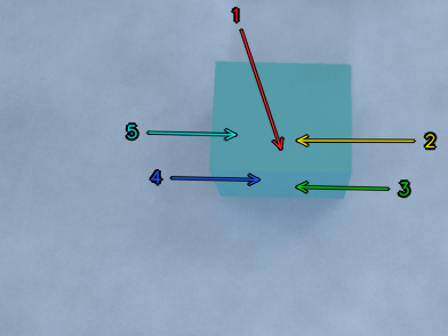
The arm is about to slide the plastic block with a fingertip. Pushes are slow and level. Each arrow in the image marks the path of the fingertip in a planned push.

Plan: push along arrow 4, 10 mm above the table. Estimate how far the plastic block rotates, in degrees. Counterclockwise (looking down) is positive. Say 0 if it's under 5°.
29

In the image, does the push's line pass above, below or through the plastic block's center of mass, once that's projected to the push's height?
Below it

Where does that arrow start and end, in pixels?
From (171, 177) to (258, 179)
